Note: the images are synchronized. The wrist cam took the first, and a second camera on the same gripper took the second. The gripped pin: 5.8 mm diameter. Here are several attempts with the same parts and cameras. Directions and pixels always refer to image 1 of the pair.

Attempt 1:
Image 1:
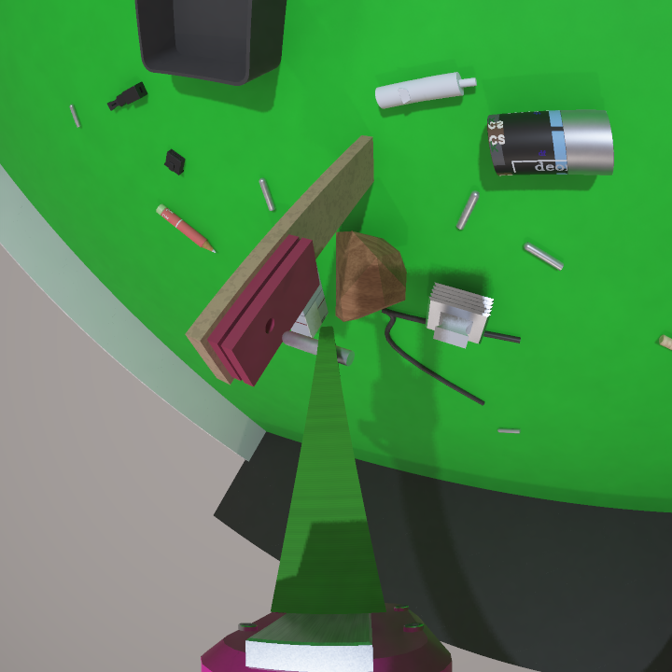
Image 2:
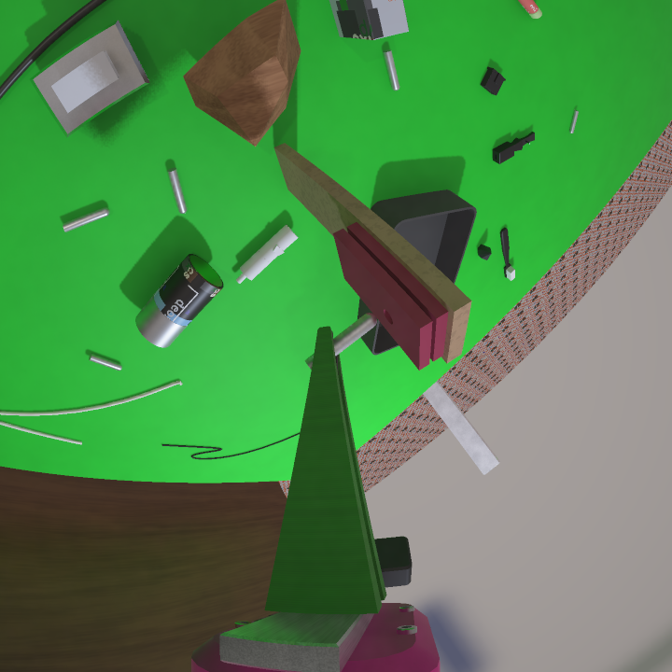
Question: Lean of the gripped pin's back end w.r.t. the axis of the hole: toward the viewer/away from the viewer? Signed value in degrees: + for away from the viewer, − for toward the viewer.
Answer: -9.9
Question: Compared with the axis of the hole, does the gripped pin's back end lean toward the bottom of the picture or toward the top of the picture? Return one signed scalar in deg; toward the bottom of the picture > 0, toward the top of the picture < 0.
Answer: -1.4

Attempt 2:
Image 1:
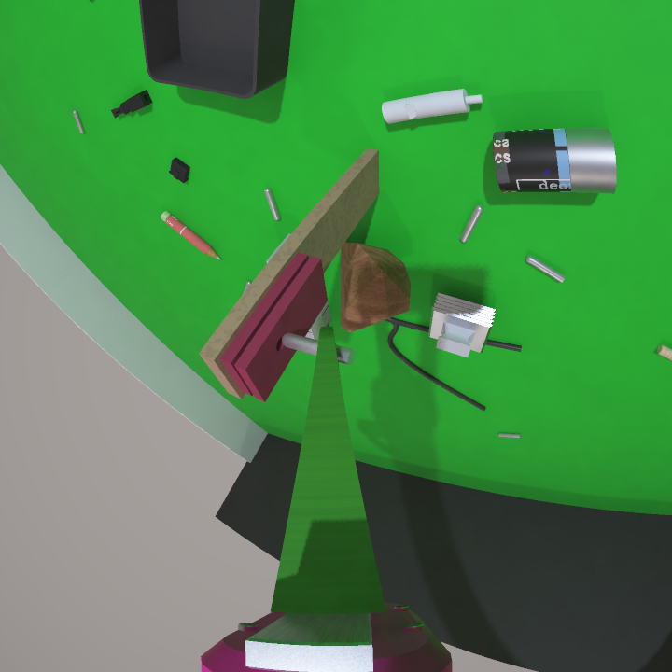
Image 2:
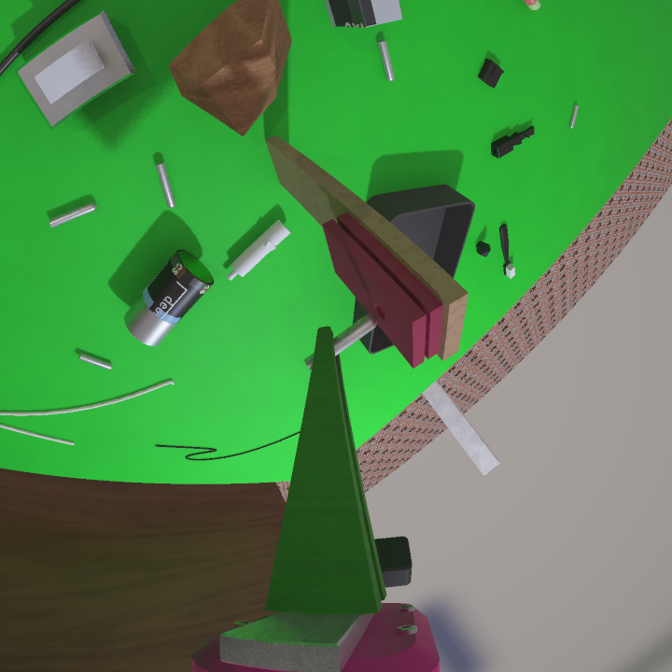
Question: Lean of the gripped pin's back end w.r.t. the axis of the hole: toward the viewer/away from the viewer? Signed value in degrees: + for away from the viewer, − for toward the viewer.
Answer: -9.8
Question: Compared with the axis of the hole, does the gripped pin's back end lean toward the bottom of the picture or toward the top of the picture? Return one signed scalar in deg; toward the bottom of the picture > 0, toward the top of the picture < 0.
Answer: -4.3
